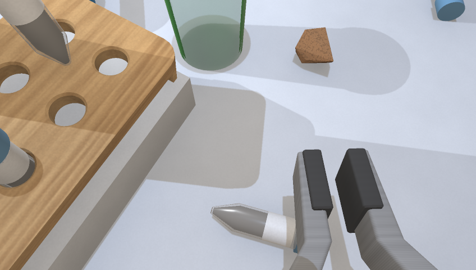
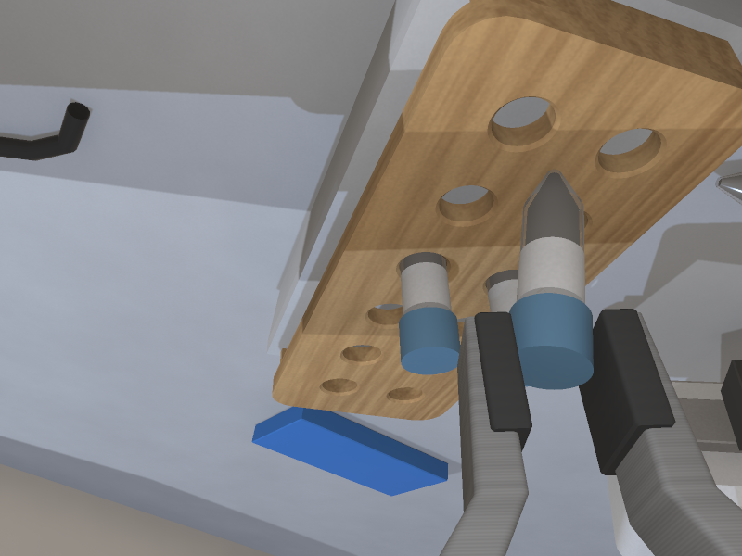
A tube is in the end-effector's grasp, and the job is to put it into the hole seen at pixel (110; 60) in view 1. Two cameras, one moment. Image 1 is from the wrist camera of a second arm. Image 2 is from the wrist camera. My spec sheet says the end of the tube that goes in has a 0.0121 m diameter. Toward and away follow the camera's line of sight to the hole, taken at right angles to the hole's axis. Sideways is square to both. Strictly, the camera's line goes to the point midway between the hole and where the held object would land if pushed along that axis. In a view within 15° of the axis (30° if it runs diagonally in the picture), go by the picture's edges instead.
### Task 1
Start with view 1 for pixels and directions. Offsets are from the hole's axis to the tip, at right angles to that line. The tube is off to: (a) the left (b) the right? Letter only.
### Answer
a
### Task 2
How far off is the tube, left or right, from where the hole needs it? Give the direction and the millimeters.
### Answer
15 mm left
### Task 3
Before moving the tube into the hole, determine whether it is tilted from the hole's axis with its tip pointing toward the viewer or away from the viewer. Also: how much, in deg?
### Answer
Toward, 10°
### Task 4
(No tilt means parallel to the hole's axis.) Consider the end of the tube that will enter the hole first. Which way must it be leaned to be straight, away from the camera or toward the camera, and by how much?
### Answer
Away from the camera, 10°
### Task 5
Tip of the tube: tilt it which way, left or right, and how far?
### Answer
8° to the left
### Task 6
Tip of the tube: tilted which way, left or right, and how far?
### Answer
8° to the right
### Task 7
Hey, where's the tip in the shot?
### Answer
(67, 62)
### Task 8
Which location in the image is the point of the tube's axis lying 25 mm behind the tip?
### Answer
(22, 8)
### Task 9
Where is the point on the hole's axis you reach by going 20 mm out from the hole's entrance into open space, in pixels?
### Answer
(96, 23)
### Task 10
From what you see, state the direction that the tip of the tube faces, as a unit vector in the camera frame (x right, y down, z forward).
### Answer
[0.09, 0.48, 0.87]
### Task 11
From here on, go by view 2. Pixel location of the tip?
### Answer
(554, 174)
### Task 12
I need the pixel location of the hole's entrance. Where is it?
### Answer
(630, 154)
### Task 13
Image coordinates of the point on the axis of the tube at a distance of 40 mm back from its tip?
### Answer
(549, 326)
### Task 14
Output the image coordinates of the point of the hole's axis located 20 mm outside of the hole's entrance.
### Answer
(657, 227)
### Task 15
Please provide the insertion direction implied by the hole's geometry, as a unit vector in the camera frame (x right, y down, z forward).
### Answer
[-0.02, -0.83, 0.56]
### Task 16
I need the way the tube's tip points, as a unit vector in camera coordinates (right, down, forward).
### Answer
[0.20, -0.78, 0.59]
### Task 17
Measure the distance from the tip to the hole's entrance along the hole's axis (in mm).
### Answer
0 mm
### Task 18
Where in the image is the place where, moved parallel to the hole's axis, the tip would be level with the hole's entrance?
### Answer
(553, 172)
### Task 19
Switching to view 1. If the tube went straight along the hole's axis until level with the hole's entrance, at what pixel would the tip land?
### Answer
(67, 63)
